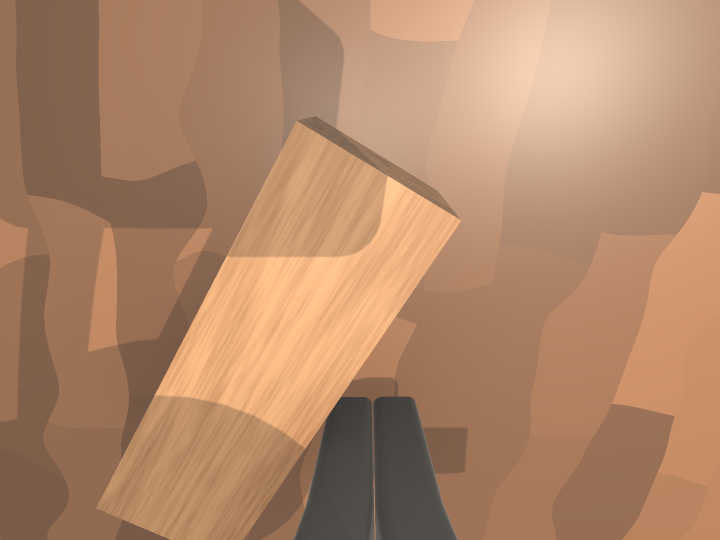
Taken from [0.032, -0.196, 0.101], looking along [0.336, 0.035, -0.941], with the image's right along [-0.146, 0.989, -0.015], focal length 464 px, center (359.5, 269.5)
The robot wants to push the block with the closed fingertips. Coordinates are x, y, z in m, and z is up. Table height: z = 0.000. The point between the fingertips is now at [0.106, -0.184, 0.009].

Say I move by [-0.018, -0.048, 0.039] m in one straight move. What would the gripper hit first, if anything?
The block

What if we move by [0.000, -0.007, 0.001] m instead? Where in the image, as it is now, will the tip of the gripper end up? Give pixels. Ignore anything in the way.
[343, 434]
